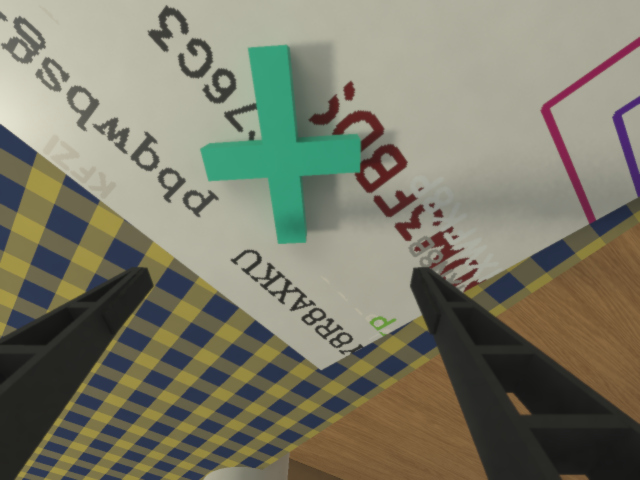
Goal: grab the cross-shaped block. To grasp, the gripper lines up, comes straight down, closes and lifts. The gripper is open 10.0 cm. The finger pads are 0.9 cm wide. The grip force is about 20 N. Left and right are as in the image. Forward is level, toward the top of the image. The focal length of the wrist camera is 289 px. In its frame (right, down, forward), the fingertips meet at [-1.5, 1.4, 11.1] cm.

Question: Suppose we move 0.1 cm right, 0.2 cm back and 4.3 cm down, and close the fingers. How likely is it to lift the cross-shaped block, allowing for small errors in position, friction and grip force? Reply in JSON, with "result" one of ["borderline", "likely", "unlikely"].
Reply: {"result": "likely"}

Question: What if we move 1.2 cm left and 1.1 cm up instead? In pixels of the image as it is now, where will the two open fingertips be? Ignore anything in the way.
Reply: [101, 294] and [384, 295]
